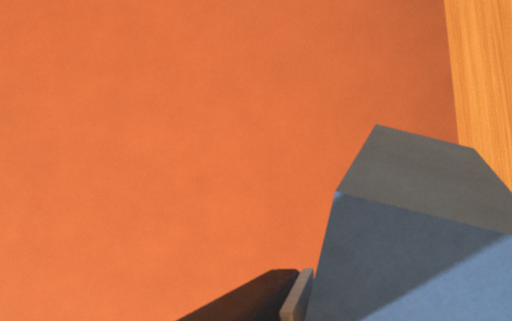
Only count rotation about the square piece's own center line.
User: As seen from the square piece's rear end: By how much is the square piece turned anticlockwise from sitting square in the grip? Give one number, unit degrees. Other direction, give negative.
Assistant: -17
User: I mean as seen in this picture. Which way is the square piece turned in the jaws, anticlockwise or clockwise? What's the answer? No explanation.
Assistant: Clockwise
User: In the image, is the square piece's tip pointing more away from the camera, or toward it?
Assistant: Away
